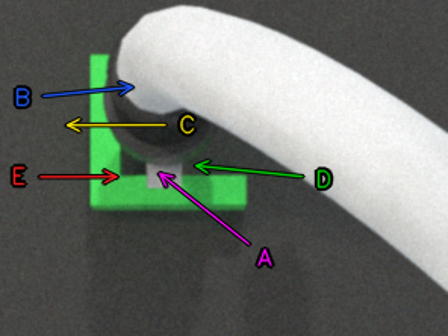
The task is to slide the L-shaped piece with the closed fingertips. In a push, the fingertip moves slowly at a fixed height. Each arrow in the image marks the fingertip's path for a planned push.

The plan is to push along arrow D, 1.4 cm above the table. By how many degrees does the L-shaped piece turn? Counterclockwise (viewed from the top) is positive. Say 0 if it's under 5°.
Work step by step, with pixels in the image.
The push goes from (302, 176) to (196, 165).
In the image, it goes mostly left.
The center of mass is at (141, 160).
The push's line passes through the center of mass.
Pushing left, through the center of mass, slides it with almost no turn.
Answer: 0
